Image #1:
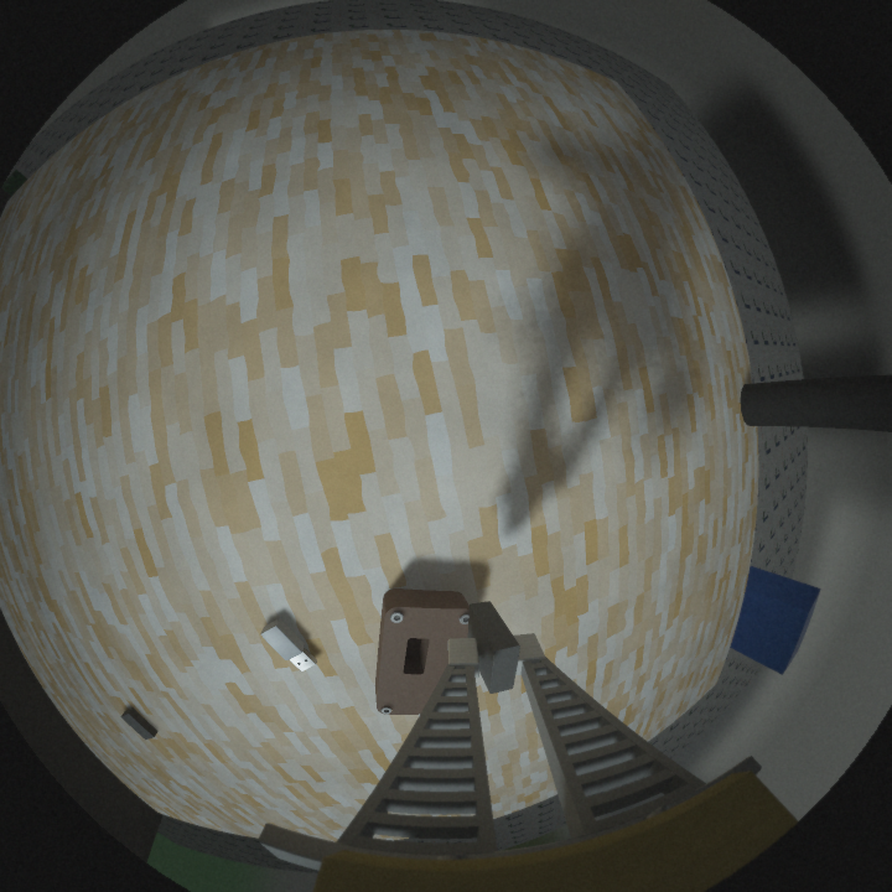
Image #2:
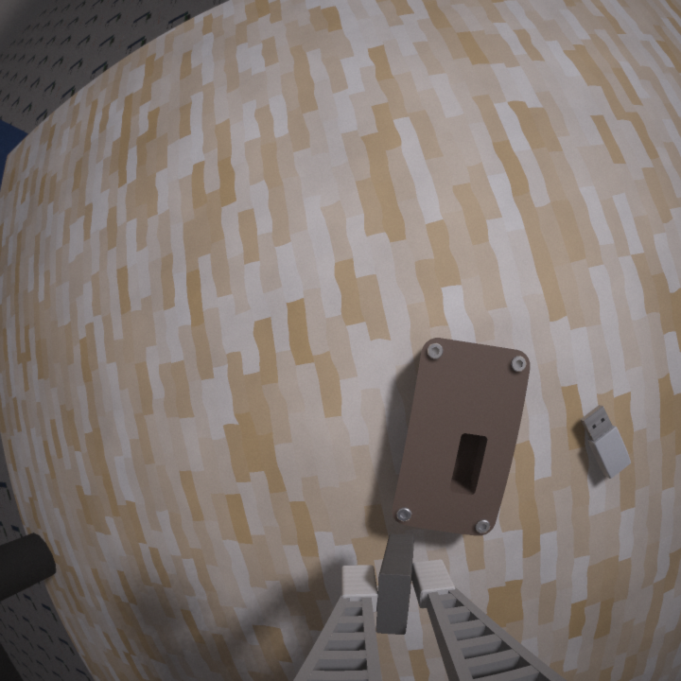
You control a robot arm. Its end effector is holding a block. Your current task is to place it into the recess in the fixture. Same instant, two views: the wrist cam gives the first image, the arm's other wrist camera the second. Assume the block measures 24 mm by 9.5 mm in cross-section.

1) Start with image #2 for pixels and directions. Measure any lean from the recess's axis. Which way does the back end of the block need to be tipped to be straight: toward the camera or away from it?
The back end needs to be tipped away from the camera.
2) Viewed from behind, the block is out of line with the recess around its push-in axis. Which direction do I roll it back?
Clockwise
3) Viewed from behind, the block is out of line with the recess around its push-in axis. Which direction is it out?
Counterclockwise
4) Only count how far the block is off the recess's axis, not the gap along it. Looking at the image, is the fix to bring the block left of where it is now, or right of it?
The fix is to bring it right.
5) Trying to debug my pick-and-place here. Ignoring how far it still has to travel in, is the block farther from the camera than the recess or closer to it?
Farther
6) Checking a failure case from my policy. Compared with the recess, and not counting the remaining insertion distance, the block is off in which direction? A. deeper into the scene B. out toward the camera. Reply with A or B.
A
